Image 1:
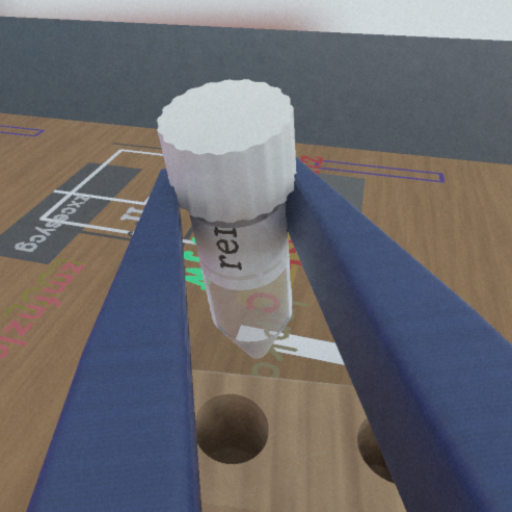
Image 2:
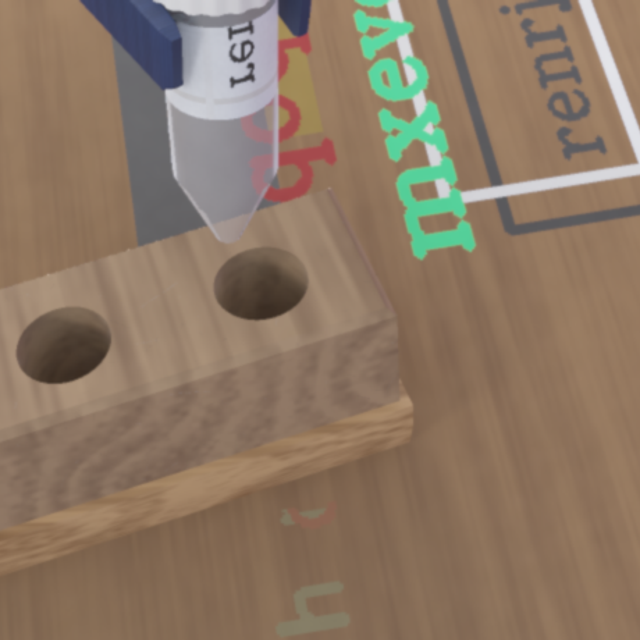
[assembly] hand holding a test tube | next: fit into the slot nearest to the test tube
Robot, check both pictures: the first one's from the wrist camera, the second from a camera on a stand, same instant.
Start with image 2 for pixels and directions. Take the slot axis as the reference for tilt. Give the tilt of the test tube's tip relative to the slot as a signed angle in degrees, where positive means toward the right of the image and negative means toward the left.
-6°
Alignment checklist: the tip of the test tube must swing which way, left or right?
right
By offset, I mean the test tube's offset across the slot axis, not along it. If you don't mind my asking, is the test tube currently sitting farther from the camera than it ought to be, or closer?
closer
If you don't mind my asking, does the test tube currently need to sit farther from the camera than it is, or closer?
farther
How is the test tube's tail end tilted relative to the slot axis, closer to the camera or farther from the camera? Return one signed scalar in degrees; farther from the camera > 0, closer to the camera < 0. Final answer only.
3
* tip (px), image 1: [257, 350]
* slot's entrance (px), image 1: [231, 427]
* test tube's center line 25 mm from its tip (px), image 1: [248, 286]
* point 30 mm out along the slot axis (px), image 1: [231, 363]
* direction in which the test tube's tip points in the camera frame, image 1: [0.16, 0.74, 0.65]
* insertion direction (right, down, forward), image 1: [0.04, 0.76, 0.65]
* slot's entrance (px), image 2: [260, 282]
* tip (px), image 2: [228, 234]
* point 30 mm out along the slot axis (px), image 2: [243, 184]
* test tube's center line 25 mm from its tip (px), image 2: [223, 131]
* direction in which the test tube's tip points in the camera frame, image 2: [0.03, 0.67, 0.74]
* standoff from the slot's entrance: 25.5 mm
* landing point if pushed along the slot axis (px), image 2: [245, 316]
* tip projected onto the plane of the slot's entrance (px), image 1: [253, 404]
